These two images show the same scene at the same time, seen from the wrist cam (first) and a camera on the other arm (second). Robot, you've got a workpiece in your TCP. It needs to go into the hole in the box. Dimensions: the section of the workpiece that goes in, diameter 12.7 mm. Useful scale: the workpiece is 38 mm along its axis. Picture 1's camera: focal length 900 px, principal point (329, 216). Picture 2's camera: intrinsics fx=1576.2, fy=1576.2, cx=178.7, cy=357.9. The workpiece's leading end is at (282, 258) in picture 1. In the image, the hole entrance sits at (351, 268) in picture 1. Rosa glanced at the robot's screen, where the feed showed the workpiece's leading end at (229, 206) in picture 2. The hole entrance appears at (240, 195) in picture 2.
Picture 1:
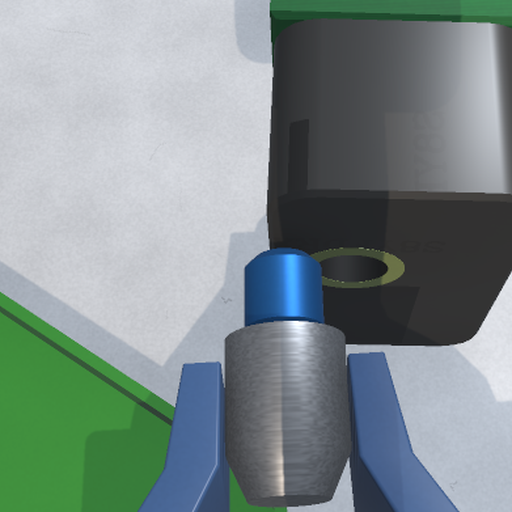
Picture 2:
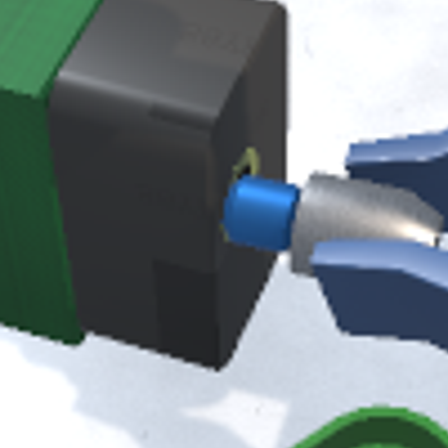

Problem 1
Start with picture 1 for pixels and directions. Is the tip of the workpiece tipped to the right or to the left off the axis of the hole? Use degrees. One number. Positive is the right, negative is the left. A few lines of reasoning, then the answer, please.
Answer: Tip at (282, 258)
30 mm back along its center line: (288, 442)
If it were straight, that would be at (275, 443)
The difference has a component of 12.6 px to the right
At about 6.65 px/mm, that's 12.6 / 6.65 = 1.9 mm
Its rear end leans asin(1.9 / 30) = 4° that way, so its tip points to the left
So: -4
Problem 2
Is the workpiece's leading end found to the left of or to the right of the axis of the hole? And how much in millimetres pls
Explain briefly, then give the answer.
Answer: Tip at (282, 258), hole at (351, 268)
Gap along the axis ≈ 2.6 mm
Pushed straight in, it lands at (282, 244)
Its miss has a component of 69.2 px to the left
Scale that way ≈ 5.84 px/mm
Offset = 69.2 / 5.84 = 11.8 mm
So: left, 11.8 mm
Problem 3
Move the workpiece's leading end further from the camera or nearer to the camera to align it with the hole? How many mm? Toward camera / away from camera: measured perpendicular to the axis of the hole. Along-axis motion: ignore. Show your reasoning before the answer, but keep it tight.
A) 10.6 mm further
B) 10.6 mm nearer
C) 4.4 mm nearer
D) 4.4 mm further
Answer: Picture 1: tip at (282, 258), hole at (351, 268)
Picture 2: tip at (229, 206), hole at (240, 195)
Let g be the gap along the axis, d the offset away from picture 1's camera, and s the offset to the right in picture 1
s ≈ -11.9 mm
In picture 1 it looks -1.6 mm out along the axis: 0.93 g + 0.37 d + 0.02 s = -1.6
In picture 2 it looks 2.4 mm across the axis (down is positive): 0.64 d - 0.77 s = 2.4
Solving: g = 2.7 mm, d = -10.6 mm
So: A
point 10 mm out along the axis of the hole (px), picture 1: (351, 323)
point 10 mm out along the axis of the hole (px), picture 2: (288, 208)
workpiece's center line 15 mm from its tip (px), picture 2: (308, 223)
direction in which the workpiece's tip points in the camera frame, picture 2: [-0.95, -0.23, 0.22]
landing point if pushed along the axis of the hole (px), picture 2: (216, 202)
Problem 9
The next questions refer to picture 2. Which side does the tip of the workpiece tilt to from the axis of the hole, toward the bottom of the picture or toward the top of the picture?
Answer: down
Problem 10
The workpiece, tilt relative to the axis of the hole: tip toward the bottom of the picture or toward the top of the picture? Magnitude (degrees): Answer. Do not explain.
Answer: down, 3°
